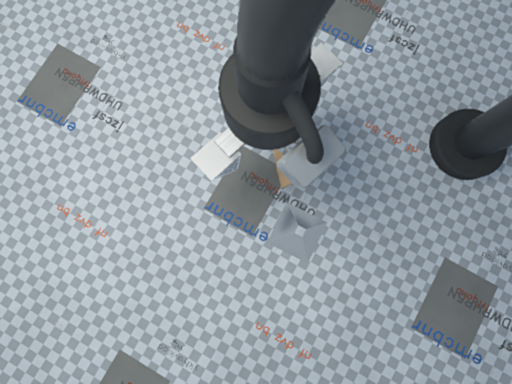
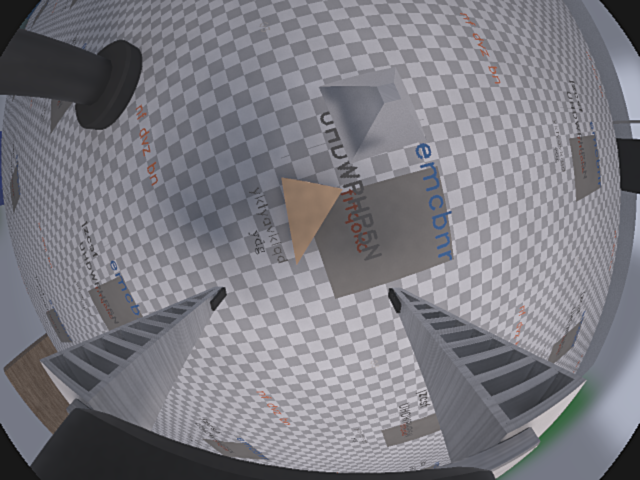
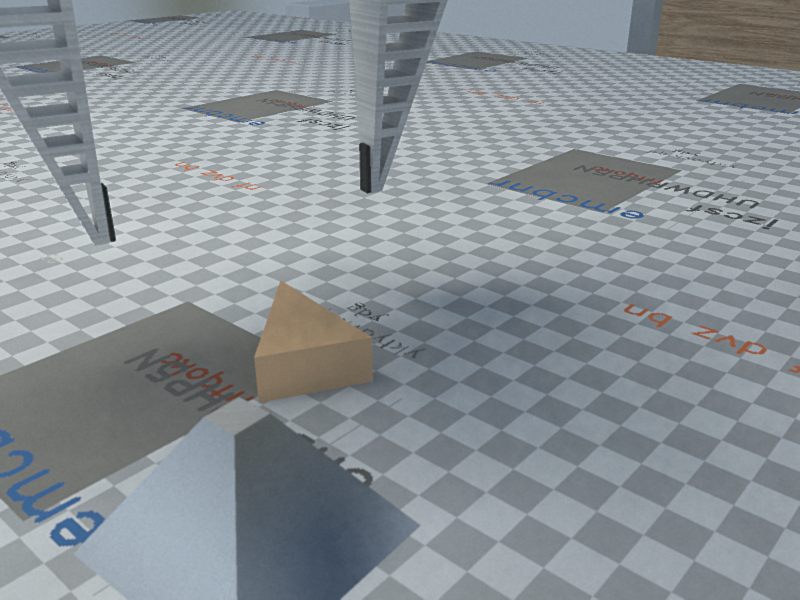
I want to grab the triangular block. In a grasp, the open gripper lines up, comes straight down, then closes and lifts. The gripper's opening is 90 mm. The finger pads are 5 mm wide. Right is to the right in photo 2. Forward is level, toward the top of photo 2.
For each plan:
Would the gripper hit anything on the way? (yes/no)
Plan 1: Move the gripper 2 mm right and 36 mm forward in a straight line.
no
